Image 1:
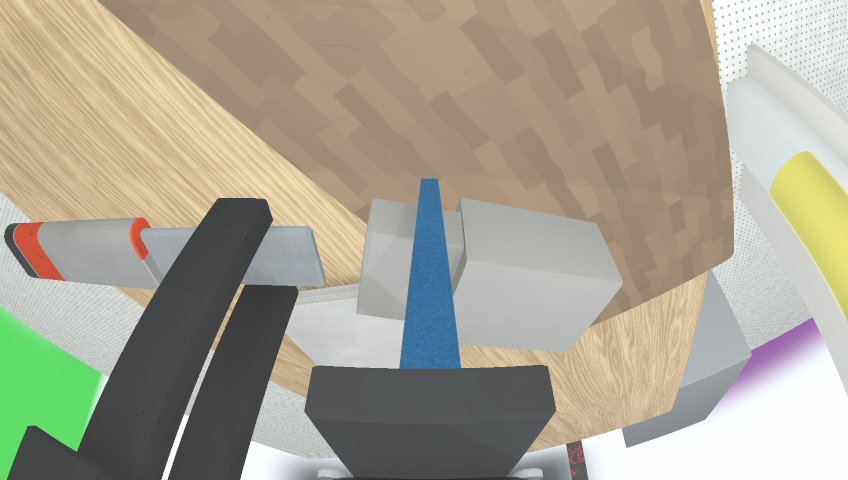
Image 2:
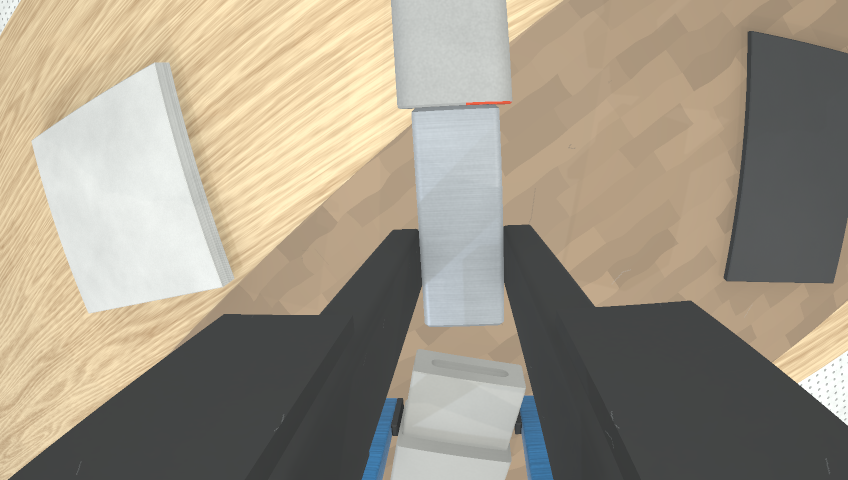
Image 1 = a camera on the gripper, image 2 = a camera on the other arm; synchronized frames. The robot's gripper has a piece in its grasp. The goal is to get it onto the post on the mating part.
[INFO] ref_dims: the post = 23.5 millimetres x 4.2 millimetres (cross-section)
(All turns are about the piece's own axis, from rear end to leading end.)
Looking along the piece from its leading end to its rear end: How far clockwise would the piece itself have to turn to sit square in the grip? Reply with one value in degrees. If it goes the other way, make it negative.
0

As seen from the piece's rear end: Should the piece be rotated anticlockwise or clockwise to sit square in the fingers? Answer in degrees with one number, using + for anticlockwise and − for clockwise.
0
